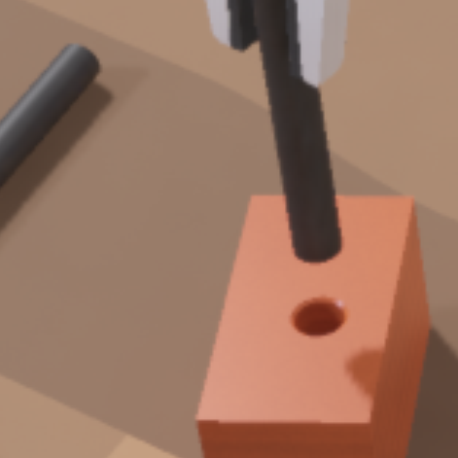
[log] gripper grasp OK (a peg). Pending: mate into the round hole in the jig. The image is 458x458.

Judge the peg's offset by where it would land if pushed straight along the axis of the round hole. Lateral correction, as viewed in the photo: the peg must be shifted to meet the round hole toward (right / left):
Left

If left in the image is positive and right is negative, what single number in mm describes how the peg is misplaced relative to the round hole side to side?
-1 mm
